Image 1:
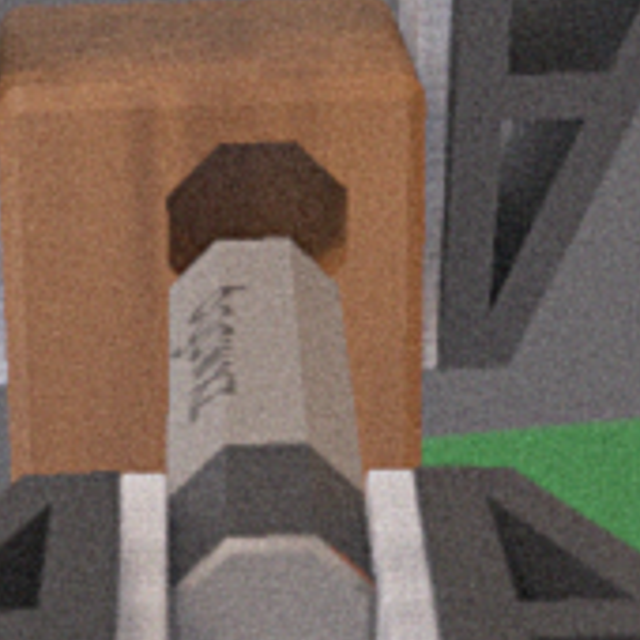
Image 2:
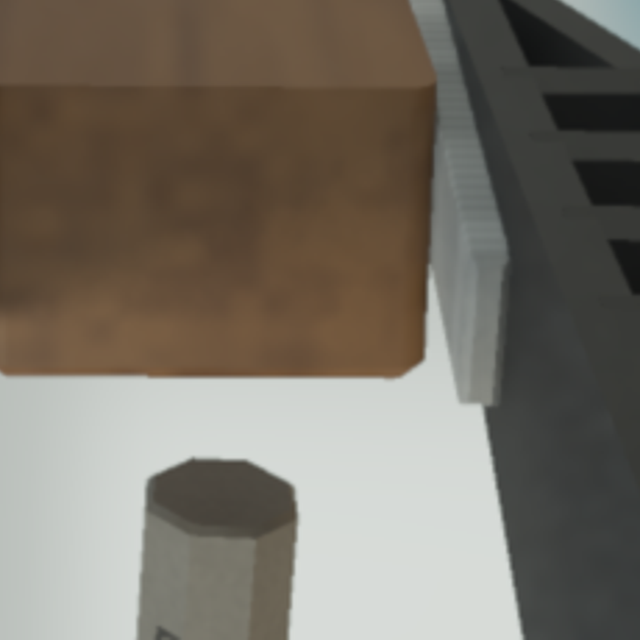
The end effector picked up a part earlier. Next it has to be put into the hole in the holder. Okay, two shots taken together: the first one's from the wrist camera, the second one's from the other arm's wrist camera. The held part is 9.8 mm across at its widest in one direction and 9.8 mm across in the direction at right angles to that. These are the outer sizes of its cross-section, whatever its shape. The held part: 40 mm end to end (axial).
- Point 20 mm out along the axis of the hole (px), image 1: (284, 351)

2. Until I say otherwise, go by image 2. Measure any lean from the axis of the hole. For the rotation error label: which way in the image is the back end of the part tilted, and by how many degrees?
Left, 2.9°

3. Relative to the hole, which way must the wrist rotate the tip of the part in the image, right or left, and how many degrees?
Left, 2.9 degrees
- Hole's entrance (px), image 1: (257, 228)
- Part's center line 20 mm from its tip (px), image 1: (262, 457)
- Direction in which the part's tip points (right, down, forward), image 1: [-0.01, -0.42, 0.91]

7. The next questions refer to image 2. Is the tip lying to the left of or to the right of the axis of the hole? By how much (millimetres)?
Left, 1.2 mm
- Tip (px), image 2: (221, 491)
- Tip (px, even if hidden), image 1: (254, 316)
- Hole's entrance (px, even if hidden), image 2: (243, 320)
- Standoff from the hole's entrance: 12.3 mm
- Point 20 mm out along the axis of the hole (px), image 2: (237, 605)

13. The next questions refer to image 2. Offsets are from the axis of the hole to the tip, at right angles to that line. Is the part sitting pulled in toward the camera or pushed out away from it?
Pushed out away from the camera, 0.8 mm.

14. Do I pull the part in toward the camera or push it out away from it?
Pull it in toward the camera, 0.8 mm.
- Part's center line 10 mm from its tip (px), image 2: (211, 629)
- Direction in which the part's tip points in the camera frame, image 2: [0.06, -0.97, -0.25]
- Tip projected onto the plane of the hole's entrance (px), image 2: (224, 314)
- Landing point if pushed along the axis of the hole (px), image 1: (239, 242)
